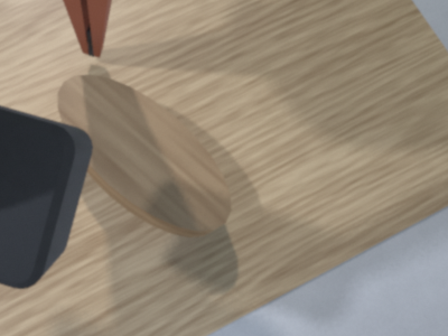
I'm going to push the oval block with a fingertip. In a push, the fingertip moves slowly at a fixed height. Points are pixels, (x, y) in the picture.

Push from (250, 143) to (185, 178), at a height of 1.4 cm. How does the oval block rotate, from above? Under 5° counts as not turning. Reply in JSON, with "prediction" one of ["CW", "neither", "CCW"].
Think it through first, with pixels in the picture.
In the picture, it goes mostly left.
The center of mass is at (140, 157).
The push's line passes below the center of mass.
Pushing left, below the center of mass, turns it clockwise.
Answer: {"prediction": "CW"}
